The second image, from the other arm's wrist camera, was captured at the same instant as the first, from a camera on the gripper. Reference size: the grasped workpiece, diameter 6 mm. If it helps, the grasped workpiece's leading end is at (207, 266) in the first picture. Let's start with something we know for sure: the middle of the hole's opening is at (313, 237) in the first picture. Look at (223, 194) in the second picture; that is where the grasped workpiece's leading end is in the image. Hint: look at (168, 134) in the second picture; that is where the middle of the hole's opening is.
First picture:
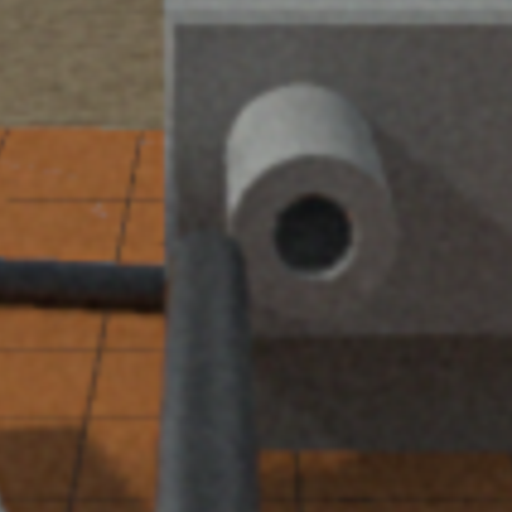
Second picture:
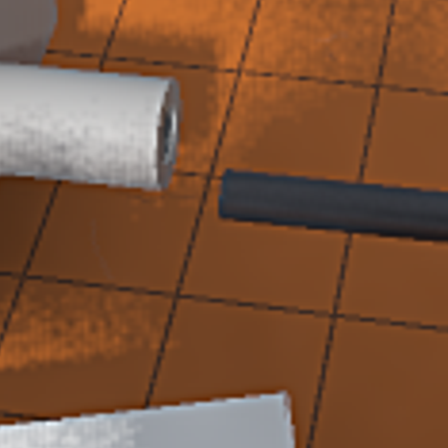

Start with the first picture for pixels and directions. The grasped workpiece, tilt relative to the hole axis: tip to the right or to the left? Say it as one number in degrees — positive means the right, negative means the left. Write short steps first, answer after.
Tip at (207, 266)
30 mm back along its center line: (207, 405)
If it were straight, that would be at (207, 405)
The difference has a component of 0.0 px to the right
At about 15.79 px/mm, that's 0.0 / 15.79 = 0.0 mm
Its tail end leans asin(0.0 / 30) = 0° that way
Answer: 0

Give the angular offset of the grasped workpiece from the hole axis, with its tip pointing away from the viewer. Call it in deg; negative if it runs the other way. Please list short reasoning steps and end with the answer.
If it were straight, the grasped workpiece would be seen about 17° from end-on
It's seen about 17° from end-on
Its tail end leans 17 - 17 = 0°
Answer: 0

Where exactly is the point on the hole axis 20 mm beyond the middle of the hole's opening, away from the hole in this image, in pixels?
(326, 315)

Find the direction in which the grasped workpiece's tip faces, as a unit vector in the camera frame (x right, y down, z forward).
[0.00, -0.35, 0.94]

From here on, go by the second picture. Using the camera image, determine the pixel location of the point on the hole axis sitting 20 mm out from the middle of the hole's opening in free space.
(331, 150)

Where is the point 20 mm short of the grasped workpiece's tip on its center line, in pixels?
(393, 211)

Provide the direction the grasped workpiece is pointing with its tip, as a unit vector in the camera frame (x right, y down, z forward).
[-0.99, -0.10, 0.12]

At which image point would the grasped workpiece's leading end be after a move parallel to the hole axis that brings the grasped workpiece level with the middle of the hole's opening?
(153, 186)

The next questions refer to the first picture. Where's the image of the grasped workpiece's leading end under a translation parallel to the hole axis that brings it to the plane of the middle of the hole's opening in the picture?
(207, 236)

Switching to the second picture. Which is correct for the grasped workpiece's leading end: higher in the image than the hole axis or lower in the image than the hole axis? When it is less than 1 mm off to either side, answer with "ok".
Lower

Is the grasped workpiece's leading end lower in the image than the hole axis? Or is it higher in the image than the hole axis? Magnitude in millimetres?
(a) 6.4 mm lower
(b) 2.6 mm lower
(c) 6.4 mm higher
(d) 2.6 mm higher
a
